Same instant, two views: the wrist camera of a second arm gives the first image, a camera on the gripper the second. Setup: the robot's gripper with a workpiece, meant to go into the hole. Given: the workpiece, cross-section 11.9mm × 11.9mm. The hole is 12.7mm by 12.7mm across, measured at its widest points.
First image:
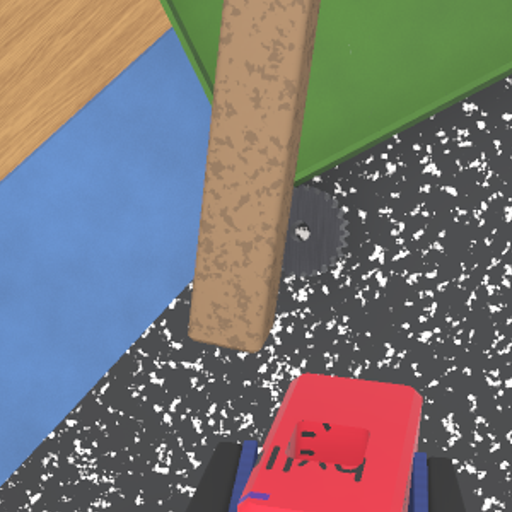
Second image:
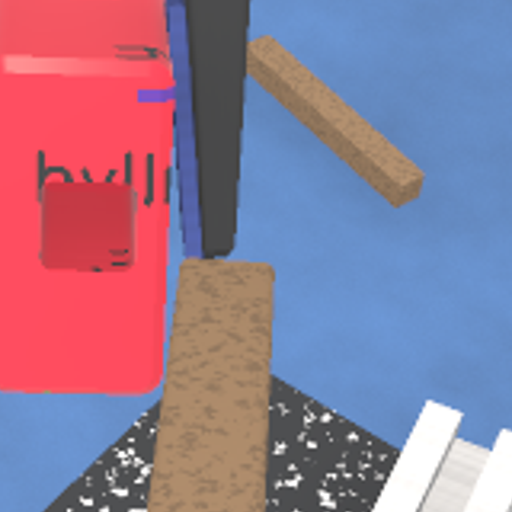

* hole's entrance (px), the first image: (328, 442)
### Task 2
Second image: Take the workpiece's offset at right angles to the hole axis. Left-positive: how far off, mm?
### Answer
-17.1 mm
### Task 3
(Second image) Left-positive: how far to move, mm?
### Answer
17.1 mm
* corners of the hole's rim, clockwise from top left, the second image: (39, 180), (137, 183), (134, 272), (39, 270)
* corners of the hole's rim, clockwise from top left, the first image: (297, 419), (371, 429), (361, 467), (283, 456)
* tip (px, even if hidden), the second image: (225, 300)
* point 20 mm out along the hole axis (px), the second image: (88, 294)
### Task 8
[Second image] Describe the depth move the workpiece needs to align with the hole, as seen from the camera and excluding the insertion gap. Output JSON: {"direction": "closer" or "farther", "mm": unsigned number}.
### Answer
{"direction": "closer", "mm": 3.8}
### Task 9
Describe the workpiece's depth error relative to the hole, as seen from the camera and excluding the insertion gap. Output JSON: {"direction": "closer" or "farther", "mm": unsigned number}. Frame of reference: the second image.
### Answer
{"direction": "farther", "mm": 3.8}
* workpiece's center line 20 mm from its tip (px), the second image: (219, 375)
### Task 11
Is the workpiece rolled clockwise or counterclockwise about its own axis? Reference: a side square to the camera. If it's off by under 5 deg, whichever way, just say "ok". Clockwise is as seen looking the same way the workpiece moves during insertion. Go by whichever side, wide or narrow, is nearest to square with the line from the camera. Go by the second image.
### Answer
ok
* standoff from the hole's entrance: 16.6 mm
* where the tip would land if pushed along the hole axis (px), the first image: (229, 423)
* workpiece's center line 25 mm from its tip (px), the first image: (249, 186)
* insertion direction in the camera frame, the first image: [-0.06, 0.89, 0.45]
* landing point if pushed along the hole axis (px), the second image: (218, 245)
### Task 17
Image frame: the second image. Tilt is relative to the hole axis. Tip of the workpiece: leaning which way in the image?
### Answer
Right
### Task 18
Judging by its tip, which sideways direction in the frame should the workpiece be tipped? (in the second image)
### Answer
Left
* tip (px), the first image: (231, 333)
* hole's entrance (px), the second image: (87, 227)
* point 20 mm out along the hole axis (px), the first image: (336, 332)
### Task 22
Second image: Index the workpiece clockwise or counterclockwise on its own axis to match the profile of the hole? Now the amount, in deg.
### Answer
0 deg
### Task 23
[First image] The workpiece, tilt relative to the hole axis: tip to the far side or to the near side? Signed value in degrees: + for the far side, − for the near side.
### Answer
1
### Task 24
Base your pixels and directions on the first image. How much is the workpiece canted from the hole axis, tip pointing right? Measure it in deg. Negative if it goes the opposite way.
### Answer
-5
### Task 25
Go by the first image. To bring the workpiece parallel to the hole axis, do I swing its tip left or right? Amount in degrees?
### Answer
5 deg right
